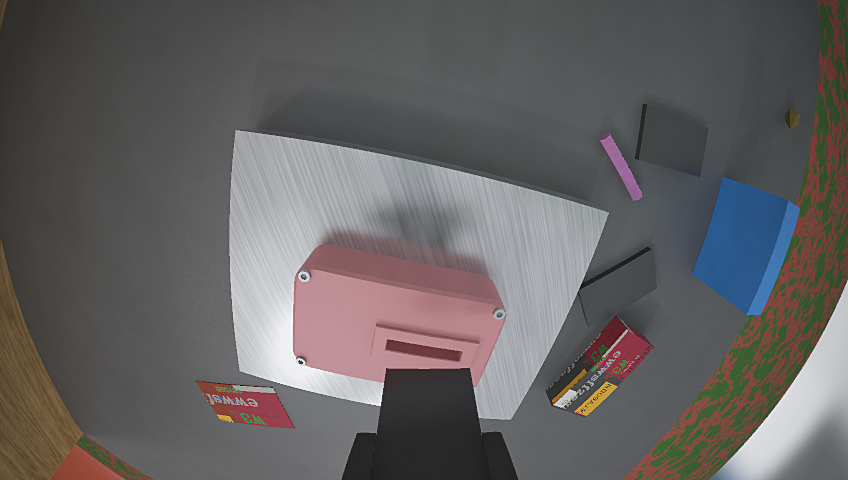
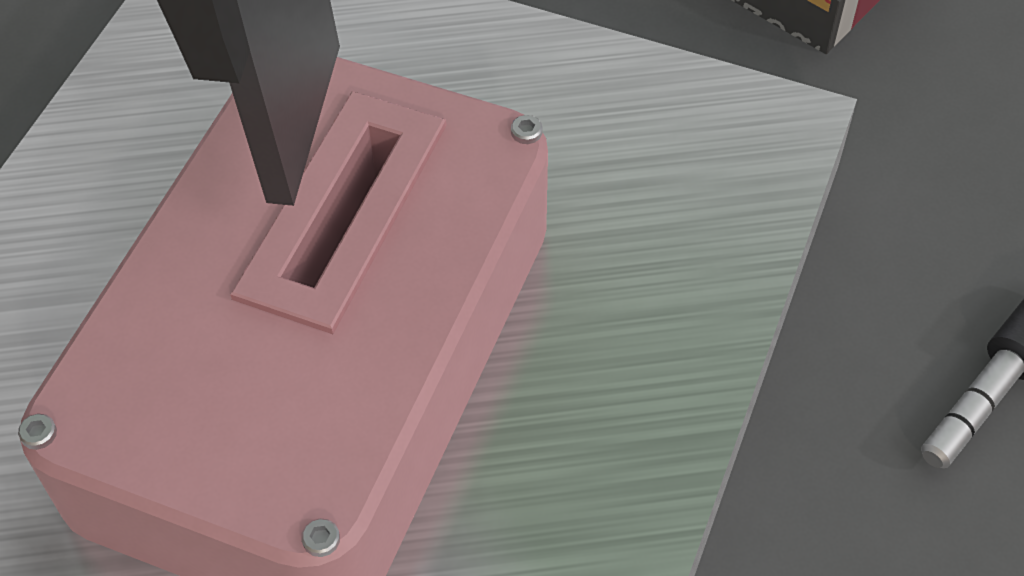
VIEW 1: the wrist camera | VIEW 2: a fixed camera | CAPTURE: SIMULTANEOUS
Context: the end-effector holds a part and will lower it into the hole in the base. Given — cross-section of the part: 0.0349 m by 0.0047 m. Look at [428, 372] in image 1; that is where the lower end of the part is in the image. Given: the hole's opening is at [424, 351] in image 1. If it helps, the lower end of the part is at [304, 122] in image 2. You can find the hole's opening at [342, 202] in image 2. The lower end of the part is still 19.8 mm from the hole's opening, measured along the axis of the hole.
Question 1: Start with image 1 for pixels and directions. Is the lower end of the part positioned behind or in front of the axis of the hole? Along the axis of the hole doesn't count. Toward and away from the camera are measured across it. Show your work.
Image 1: tip at [428, 372], hole at [424, 351]
Image 2: tip at [304, 122], hole at [342, 202]
Let g be the gap along the axis, d the offset away from image 1's camera, and s the offset to the right in image 1
s ≈ 1.3 mm
In image 1 it looks 9.1 mm out along the axis: 0.64 g + 0.77 d - 0.01 s = 9.1
In image 2 it looks 14.2 mm out along the axis: 0.61 g - 0.25 d + 0.75 s = 14.2
Solving: g = 19.8 mm, d = -4.6 mm
=> in front
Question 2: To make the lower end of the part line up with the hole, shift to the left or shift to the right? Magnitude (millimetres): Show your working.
Tip at [428, 372], hole at [424, 351]
Gap along the axis ≈ 19.8 mm
Pushed straight in, it lands at [427, 343]
Its miss has a component of 2.9 px to the right
Scale that way ≈ 2.12 px/mm
Offset = 2.9 / 2.12 = 1.4 mm
=> 1.4 mm left
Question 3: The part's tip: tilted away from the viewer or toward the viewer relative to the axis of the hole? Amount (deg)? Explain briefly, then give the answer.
Tip at [428, 372]
50 mm back along its center line: [429, 473]
If it were straight, that would be at [431, 476]
The difference has a component of 2.8 px toward the viewer
At about 1.43 px/mm, that's 2.8 / 1.43 = 2.0 mm
Its back end leans asin(2.0 / 50) = 2° that way, so its tip points away from the viewer
=> 2° away
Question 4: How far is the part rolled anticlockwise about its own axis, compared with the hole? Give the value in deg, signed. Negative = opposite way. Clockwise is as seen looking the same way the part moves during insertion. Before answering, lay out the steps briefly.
Across its tip, its midline runs from [386, 372] to [469, 371]
Matched to the hole, that would run from [386, 365] to [467, 378]
So it's rolled about 13° anticlockwise
=> 13
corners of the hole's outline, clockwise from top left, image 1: [387, 339], [463, 352], [459, 361], [385, 349]
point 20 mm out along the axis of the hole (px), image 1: [425, 380]
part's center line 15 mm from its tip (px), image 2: [289, 63]
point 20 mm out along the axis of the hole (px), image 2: [330, 130]
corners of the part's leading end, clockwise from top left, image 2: [314, 45], [340, 47], [294, 206], [266, 203]
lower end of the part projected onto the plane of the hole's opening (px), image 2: [317, 193]
